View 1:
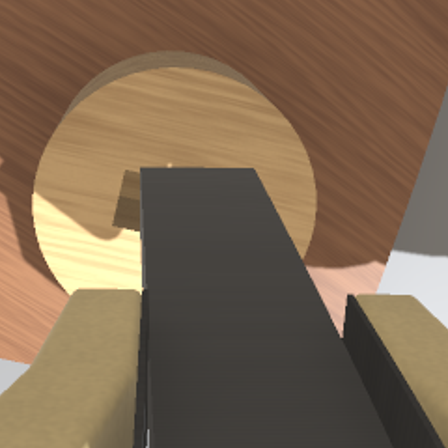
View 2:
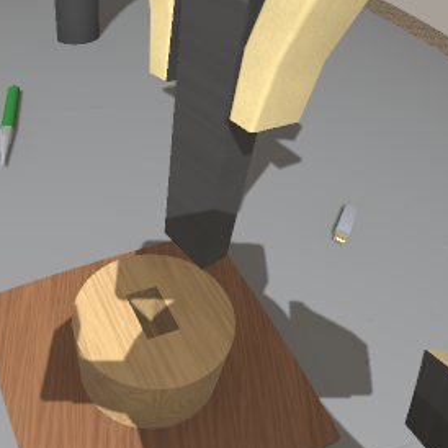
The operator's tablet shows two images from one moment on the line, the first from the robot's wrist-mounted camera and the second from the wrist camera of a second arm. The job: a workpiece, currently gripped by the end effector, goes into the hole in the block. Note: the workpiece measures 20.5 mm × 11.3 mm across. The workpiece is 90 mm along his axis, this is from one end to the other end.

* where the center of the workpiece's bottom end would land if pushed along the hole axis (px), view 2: [183, 304]
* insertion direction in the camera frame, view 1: [-0.01, -0.46, 0.89]
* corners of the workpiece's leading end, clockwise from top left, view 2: [164, 232], [189, 220], [226, 256], [201, 270]
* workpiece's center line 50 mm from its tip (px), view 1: [228, 325]

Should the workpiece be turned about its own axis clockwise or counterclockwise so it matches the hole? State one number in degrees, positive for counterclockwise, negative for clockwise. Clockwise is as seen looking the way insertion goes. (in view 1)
-13

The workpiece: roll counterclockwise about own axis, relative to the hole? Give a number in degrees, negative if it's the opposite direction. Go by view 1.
13
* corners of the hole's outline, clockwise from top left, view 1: [125, 169], [224, 192], [208, 247], [111, 226]
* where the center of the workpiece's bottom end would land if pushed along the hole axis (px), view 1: [186, 154]
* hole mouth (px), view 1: [167, 208]
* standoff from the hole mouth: 35.4 mm

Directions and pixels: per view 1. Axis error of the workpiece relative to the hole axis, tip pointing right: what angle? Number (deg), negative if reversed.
-1
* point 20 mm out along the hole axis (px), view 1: [170, 237]

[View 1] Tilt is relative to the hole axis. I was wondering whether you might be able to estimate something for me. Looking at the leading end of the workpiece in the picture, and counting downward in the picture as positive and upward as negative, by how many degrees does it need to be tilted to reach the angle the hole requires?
+2°

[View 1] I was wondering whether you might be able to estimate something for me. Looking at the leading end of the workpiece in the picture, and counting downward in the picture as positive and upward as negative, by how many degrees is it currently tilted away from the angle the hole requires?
-2°
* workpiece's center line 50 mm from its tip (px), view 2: [214, 124]
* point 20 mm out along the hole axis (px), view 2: [155, 280]
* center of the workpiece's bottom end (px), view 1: [196, 196]
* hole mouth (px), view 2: [152, 311]
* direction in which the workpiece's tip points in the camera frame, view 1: [-0.02, -0.50, 0.87]
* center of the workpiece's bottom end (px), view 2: [195, 244]

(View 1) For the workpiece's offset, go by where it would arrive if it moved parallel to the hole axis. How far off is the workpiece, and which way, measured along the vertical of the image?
13.0 mm toward the top

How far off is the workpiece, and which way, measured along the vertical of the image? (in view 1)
13.0 mm toward the top
